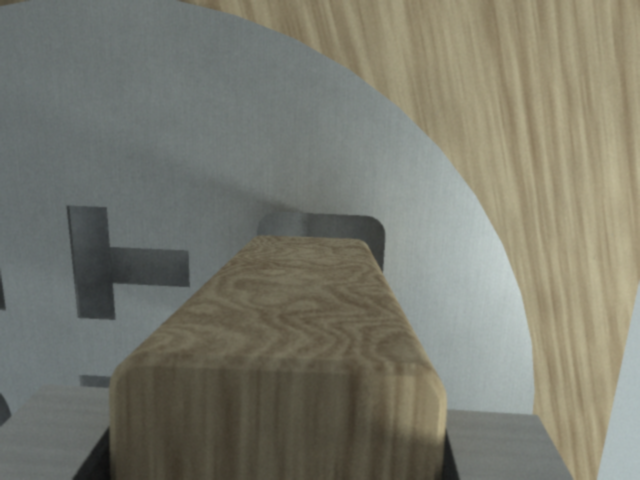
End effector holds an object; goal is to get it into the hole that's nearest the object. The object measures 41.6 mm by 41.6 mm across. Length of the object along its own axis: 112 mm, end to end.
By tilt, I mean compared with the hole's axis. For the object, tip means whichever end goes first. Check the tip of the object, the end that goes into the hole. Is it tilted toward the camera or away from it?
Away from it
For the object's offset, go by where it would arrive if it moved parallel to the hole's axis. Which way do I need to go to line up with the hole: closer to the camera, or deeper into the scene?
Closer to the camera.
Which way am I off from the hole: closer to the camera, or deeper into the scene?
Deeper into the scene.
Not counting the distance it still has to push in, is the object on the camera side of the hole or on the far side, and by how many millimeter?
On the far side, 3.4 mm.
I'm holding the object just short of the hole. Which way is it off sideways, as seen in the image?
Left.
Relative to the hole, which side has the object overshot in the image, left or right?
Left
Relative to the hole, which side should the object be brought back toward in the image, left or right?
Right
